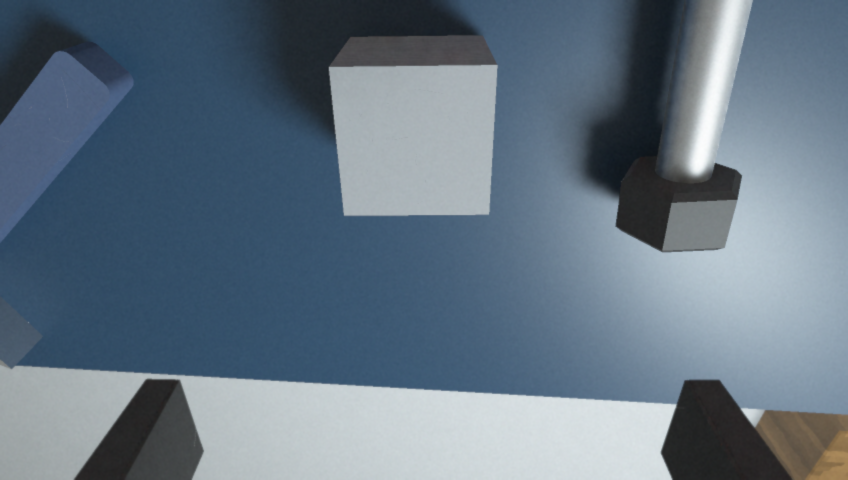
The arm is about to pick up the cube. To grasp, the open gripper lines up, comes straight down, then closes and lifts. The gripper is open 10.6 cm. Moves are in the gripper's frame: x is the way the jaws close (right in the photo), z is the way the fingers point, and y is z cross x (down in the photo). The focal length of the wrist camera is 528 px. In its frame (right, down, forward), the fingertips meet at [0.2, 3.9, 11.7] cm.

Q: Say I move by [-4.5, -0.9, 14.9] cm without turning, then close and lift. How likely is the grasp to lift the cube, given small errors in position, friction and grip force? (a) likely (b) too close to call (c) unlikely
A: c

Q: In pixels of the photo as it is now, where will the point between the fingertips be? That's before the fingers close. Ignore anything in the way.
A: [332, 142]

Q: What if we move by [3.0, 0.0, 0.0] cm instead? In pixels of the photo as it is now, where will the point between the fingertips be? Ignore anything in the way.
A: [566, 417]

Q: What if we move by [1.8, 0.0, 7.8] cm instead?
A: [481, 238]
